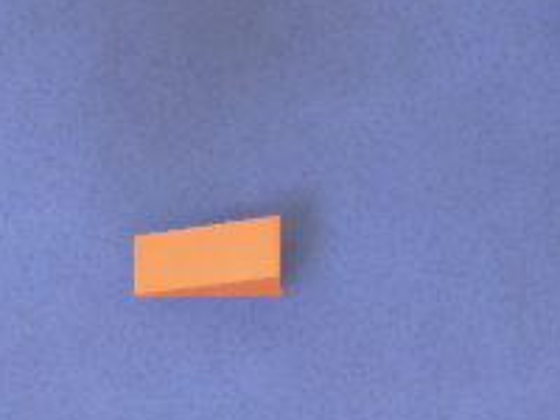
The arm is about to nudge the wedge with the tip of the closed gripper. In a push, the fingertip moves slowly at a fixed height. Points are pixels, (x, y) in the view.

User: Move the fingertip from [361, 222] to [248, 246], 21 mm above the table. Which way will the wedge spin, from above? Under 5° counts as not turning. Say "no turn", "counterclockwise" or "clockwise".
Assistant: no turn
